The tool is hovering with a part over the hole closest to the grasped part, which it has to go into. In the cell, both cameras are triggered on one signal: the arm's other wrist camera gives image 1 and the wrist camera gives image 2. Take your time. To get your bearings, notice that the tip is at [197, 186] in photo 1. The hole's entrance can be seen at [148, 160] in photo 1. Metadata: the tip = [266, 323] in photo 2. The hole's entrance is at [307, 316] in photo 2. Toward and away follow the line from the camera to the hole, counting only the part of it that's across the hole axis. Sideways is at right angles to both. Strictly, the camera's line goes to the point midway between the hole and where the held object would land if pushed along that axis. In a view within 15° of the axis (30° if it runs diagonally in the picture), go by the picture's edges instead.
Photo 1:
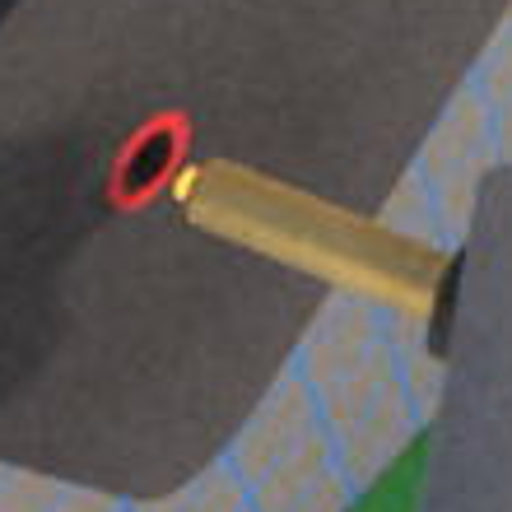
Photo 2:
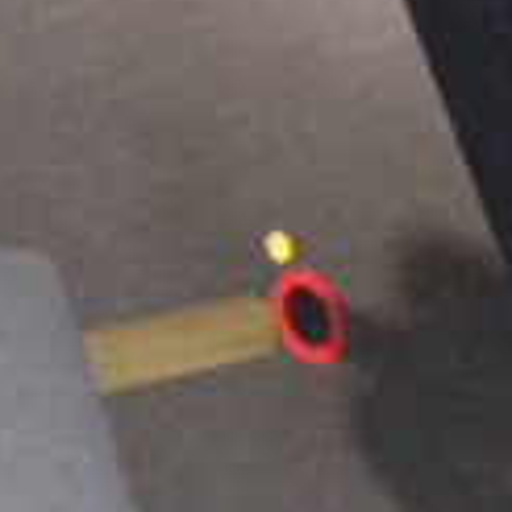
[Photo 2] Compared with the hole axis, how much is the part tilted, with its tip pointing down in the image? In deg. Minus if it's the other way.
+7
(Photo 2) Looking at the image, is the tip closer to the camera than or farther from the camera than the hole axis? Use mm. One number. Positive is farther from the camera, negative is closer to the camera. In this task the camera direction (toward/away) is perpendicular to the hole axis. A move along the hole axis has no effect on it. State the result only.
0
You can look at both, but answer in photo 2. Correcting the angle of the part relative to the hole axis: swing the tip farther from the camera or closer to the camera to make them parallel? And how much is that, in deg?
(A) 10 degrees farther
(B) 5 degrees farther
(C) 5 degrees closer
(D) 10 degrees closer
A
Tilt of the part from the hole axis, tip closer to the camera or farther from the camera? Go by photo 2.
Closer
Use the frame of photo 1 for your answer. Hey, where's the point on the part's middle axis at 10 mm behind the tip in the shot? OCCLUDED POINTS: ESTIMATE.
[337, 245]
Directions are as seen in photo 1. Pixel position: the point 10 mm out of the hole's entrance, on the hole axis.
[264, 245]
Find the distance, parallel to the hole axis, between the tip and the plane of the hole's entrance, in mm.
4 mm
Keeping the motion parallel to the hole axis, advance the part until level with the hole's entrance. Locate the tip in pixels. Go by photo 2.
[300, 309]
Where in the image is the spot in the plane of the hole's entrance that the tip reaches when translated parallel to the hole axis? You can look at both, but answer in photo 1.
[156, 156]
